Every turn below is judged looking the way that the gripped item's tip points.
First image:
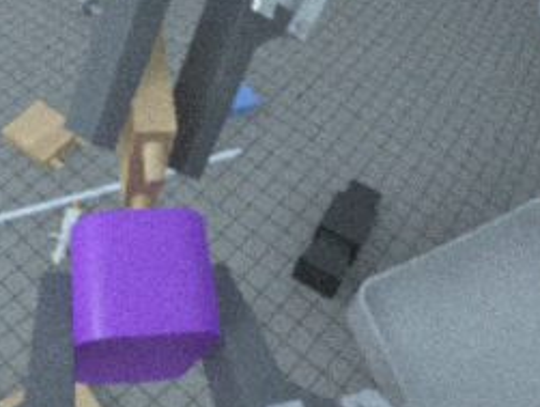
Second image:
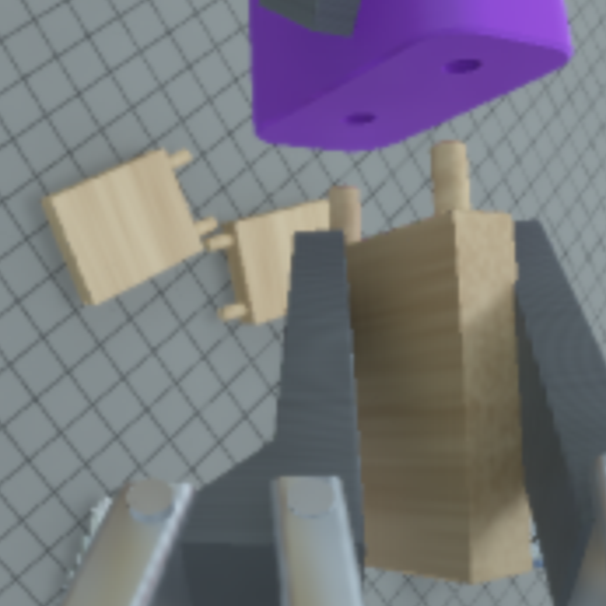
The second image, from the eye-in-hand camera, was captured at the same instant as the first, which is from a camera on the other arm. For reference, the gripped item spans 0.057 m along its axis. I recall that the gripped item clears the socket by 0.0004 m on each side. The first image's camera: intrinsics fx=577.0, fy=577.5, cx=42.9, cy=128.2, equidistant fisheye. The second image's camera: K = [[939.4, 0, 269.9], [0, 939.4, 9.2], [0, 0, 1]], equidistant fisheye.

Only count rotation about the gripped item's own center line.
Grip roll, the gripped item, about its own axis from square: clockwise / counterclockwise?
Clockwise
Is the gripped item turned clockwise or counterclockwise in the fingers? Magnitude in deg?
Clockwise, 31°
